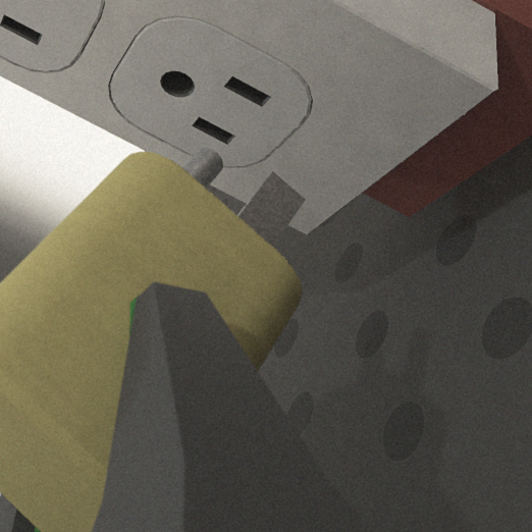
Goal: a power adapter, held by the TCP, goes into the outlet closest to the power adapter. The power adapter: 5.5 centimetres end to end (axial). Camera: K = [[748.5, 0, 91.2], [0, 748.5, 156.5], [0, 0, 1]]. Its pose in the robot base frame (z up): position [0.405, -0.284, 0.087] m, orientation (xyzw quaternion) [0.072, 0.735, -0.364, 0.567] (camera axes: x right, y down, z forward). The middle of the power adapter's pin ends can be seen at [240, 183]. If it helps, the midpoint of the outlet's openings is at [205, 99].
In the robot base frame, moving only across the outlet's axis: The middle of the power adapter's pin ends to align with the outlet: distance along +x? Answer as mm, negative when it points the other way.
9

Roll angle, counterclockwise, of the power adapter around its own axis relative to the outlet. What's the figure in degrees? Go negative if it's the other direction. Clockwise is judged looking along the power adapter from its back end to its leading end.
0

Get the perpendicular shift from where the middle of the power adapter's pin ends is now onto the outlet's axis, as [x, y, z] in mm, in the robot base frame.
[8.9, 0.0, 6.9]

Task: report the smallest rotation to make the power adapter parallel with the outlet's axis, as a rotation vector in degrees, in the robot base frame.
[-18, 0, 1]

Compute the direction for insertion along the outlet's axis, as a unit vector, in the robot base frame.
[0.00, -1.00, 0.00]

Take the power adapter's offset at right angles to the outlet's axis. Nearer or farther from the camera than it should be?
nearer

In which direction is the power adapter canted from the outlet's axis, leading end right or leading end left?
right

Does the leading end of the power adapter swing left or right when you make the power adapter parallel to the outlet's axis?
left

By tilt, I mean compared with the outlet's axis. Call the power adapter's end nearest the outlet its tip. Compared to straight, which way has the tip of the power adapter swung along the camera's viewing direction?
Away from the camera

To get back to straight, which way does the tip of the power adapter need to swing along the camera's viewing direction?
Toward the camera

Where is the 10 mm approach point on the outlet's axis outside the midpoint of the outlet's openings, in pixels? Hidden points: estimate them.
[193, 137]

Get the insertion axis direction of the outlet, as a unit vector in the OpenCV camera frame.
[0.31, -0.72, 0.62]

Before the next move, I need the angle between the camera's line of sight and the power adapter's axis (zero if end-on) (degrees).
47 degrees

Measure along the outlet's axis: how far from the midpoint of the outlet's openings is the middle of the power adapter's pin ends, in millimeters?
22 mm

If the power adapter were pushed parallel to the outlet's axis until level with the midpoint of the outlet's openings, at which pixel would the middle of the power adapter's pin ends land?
[263, 87]

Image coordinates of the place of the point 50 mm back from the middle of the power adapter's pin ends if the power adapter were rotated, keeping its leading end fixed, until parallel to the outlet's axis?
[159, 508]
